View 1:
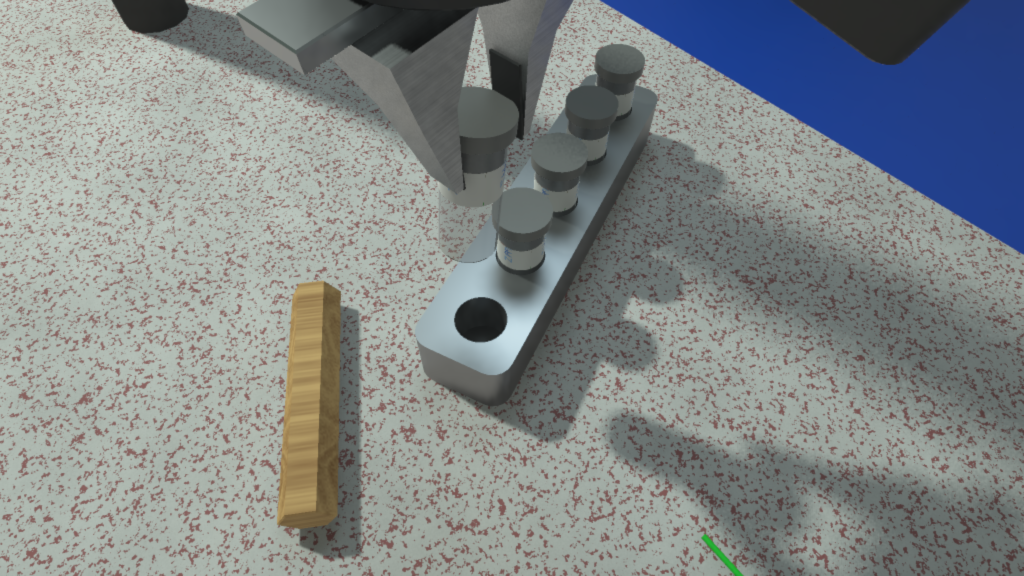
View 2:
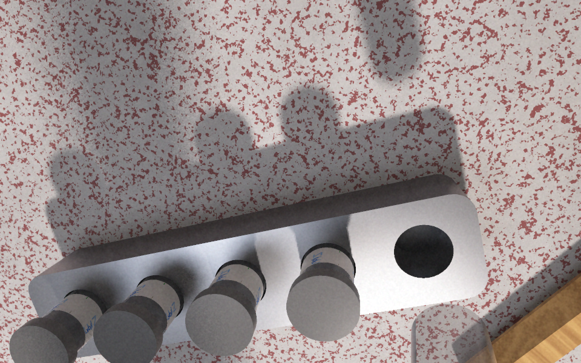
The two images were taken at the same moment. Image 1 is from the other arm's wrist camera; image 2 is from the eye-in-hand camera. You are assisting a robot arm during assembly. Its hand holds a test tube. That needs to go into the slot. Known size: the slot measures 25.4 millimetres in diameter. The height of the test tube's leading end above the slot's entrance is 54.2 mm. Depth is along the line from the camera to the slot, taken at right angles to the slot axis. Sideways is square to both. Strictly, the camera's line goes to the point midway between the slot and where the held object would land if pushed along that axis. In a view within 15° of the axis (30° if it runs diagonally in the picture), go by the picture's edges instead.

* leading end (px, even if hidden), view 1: [467, 242]
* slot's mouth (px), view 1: [480, 319]
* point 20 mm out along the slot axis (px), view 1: [479, 295]
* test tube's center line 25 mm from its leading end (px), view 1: [470, 196]
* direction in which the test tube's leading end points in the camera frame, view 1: [-0.10, 0.63, 0.77]
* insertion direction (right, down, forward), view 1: [-0.01, 0.56, 0.82]
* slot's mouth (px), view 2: [423, 251]
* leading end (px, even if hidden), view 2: [448, 335]
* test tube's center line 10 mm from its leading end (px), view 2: [451, 354]
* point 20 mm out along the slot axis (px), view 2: [431, 272]
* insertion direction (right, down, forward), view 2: [0.14, -0.26, 0.96]
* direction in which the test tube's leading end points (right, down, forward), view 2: [0.26, -0.25, 0.93]
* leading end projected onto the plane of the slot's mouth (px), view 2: [423, 261]
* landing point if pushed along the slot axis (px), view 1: [473, 314]
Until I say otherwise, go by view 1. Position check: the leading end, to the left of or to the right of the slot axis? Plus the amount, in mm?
3.5 mm left
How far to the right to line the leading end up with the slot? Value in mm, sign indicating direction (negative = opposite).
+3.5
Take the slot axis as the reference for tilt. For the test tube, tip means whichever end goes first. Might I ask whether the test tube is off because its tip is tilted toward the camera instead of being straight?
Yes
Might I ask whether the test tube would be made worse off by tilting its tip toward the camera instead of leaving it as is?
Yes
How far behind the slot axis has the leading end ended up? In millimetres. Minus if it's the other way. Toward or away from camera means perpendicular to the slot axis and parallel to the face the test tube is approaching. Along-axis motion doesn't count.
+3.1
